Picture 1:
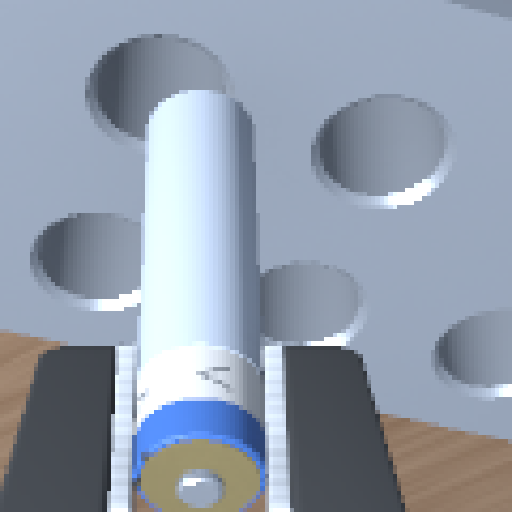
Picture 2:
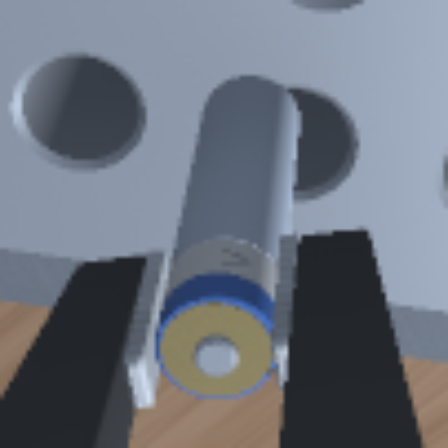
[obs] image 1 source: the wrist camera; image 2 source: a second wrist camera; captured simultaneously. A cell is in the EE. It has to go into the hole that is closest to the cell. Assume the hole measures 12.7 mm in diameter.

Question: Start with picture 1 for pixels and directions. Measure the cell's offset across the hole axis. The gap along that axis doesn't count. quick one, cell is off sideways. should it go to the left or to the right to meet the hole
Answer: to the left

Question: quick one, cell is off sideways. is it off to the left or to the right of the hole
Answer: to the right

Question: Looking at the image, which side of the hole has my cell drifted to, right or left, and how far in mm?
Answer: Right, 4 mm

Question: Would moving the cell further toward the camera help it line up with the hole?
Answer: Yes
